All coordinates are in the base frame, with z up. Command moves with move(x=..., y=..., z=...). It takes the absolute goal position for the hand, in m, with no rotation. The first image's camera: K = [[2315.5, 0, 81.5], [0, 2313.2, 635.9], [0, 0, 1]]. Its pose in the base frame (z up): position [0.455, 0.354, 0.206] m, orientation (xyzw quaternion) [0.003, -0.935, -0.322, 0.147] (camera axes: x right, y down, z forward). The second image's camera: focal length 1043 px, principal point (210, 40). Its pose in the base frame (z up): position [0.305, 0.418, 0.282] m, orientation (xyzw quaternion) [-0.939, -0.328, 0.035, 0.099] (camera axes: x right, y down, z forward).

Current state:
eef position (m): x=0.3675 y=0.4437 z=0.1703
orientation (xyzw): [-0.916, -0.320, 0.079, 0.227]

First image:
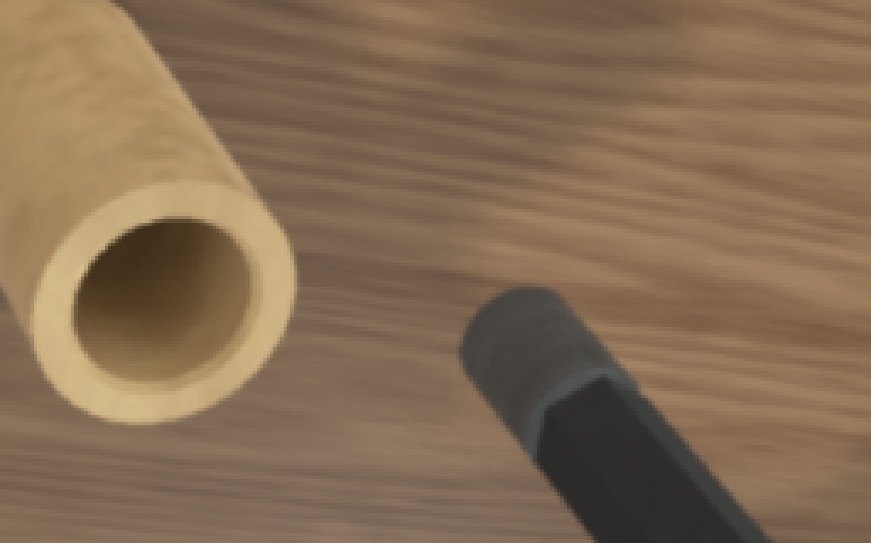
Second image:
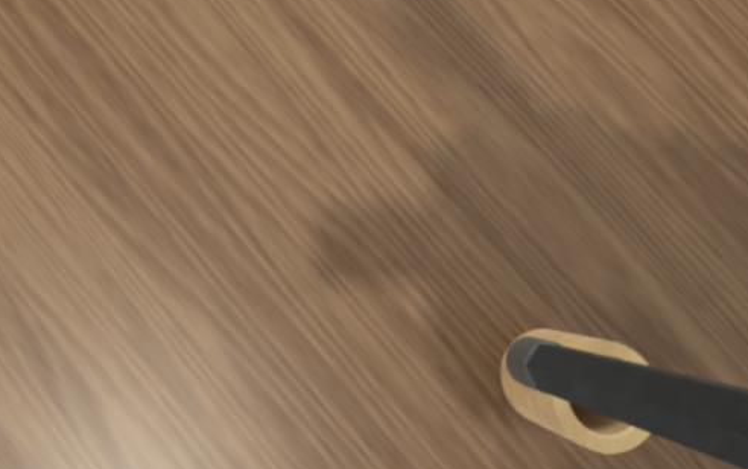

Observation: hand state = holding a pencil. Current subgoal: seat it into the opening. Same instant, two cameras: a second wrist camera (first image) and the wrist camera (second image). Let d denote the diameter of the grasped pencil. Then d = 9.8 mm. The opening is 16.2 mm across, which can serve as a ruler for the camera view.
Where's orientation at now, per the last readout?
[-0.916, -0.320, 0.079, 0.227]
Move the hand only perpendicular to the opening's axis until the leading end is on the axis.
move(x=0.3903, y=0.4503, z=0.1703)
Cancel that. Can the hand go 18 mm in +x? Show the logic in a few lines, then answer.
Now at x=0.3675 y=0.4437 z=0.1703
Move by x=0.0180 y=0.0000 z=0.0000
x: 0.3675 + 0.0180 = 0.3855
y: 0.4437 + 0.0000 = 0.4437
z: 0.1703 + 0.0000 = 0.1703
=> move(x=0.3855, y=0.4437, z=0.1703)
